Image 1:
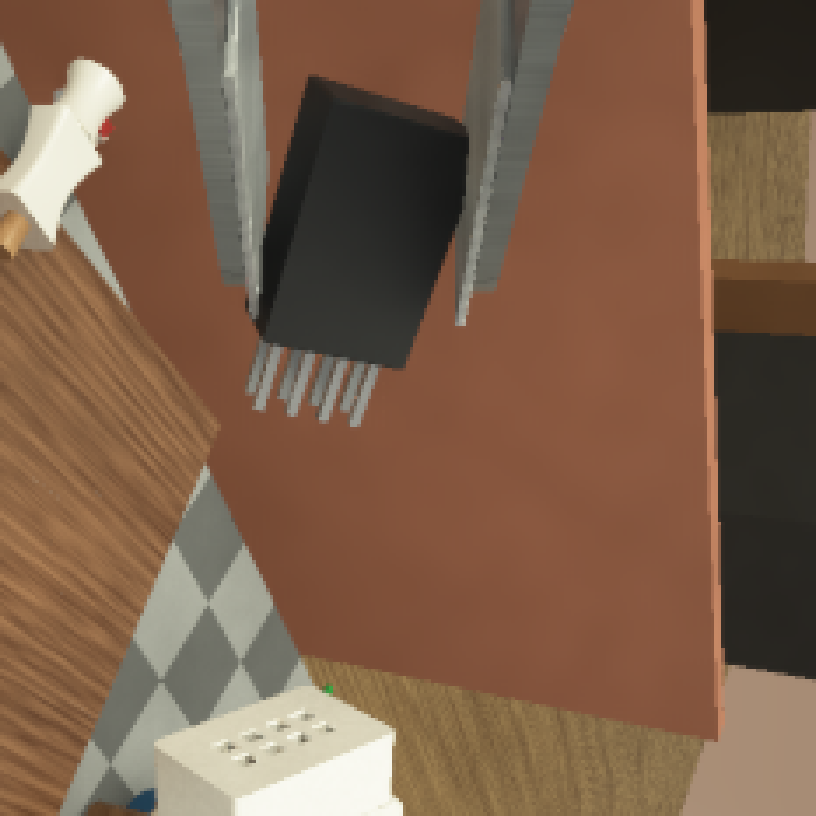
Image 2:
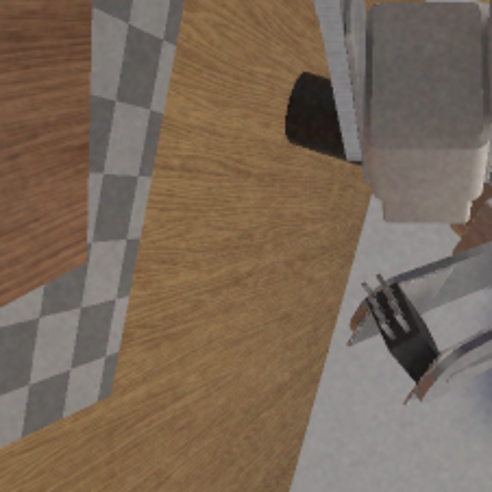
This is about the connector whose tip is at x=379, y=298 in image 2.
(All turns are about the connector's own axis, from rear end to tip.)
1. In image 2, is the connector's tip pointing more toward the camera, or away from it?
toward
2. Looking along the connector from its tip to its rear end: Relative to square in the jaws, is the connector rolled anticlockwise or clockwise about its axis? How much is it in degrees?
clockwise, 17.8°
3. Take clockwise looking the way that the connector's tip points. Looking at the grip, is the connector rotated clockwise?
no
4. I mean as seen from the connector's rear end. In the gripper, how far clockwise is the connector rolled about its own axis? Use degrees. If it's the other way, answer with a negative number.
-17.8
